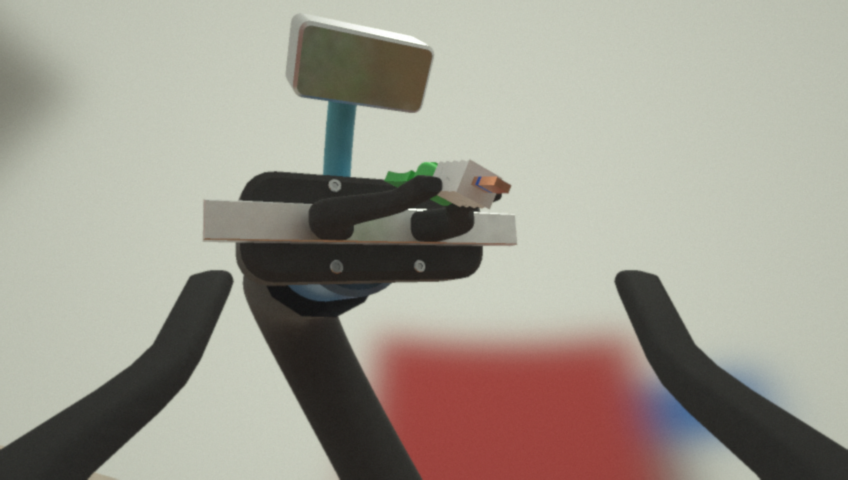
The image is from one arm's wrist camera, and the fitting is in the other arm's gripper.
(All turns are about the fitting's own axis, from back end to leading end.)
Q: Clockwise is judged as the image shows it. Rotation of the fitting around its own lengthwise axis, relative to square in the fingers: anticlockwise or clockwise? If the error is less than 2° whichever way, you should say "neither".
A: clockwise
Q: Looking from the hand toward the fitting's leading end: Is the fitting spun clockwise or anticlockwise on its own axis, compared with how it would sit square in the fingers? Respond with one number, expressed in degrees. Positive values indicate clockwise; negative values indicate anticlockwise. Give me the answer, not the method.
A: -21
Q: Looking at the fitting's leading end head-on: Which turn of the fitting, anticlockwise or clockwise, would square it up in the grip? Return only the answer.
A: anticlockwise
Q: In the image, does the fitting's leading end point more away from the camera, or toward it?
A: toward
